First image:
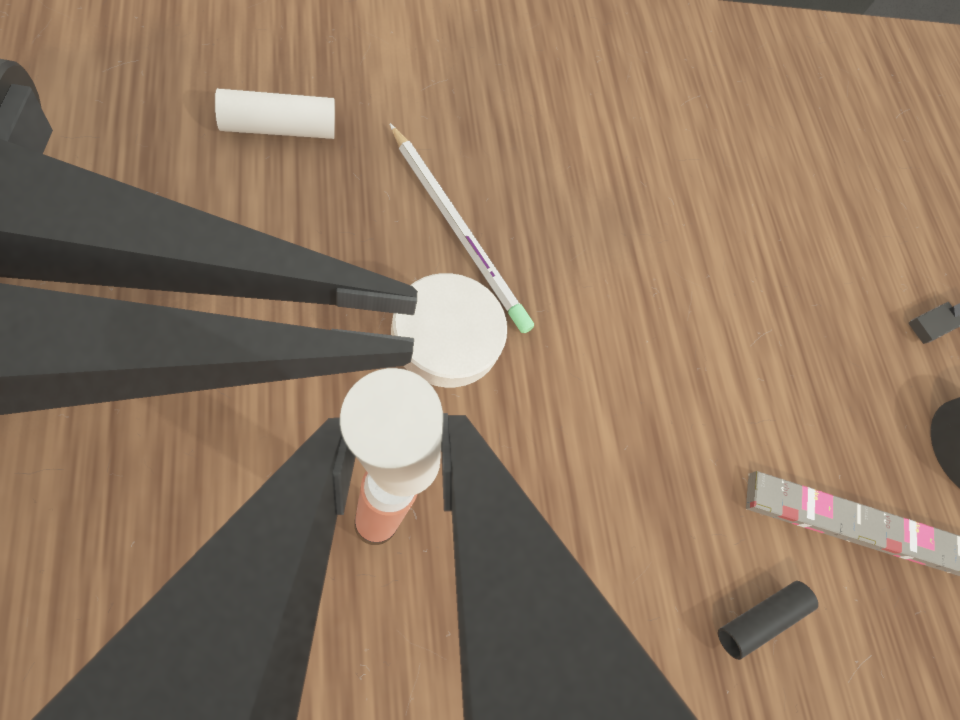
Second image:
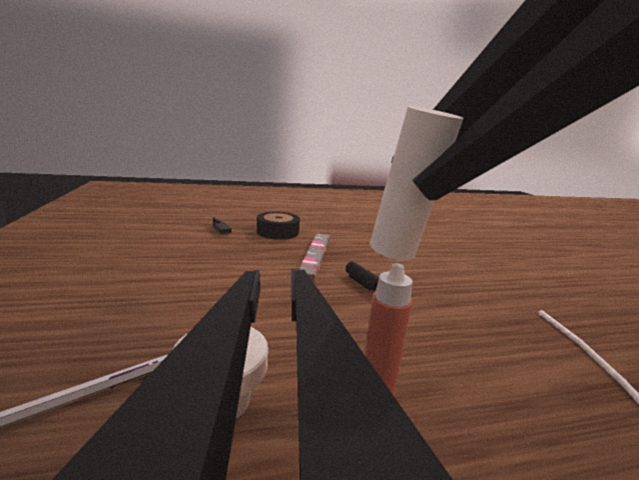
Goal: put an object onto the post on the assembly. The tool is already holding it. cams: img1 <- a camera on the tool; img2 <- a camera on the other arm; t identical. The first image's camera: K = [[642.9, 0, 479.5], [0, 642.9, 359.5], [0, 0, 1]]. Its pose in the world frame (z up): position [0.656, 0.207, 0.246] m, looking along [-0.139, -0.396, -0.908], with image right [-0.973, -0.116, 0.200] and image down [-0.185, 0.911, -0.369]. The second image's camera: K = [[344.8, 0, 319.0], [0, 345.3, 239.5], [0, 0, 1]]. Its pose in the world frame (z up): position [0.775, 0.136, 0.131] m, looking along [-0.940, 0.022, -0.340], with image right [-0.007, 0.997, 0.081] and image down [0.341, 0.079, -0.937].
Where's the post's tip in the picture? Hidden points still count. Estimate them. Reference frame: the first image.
(394,475)

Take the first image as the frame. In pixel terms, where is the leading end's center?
(404,460)

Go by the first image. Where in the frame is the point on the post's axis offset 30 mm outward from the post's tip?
(404,447)

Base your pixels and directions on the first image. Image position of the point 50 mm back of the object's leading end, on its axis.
(392,419)

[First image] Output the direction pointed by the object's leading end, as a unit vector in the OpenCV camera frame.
[-0.07, 0.30, 0.95]

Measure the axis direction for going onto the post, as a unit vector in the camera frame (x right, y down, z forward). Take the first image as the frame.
[-0.20, 0.37, 0.91]

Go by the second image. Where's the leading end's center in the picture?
(392,248)

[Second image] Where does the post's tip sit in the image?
(398,265)

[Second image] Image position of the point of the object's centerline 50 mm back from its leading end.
(433,118)

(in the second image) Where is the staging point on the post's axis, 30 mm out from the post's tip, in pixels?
(411,191)

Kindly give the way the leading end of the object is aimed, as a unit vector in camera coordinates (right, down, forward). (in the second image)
[-0.18, 0.88, 0.45]

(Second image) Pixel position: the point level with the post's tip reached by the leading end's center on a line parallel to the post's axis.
(389,263)

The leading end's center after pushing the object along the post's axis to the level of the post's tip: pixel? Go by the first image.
(402,465)

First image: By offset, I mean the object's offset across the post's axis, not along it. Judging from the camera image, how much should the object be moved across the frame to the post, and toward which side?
2.0 mm toward the left

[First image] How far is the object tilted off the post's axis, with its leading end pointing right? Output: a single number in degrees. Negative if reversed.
7.6

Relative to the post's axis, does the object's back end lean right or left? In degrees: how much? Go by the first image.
left, 7.6°

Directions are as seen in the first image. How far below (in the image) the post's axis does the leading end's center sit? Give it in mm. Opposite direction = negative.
-2.7
